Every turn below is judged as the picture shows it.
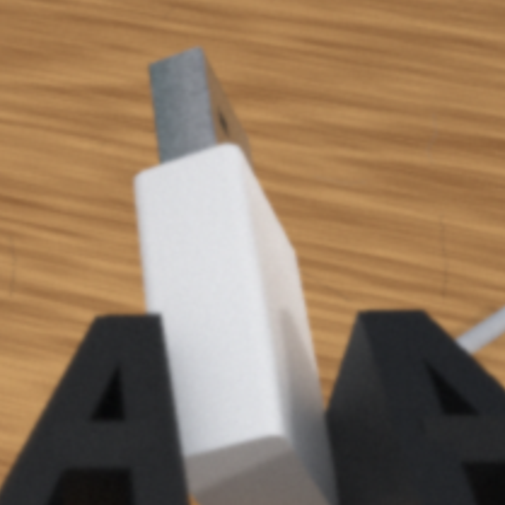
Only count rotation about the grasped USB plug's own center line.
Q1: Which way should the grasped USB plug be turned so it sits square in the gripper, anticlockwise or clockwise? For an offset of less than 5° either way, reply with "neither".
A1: clockwise
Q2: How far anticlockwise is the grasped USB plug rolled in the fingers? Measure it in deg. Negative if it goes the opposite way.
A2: 26
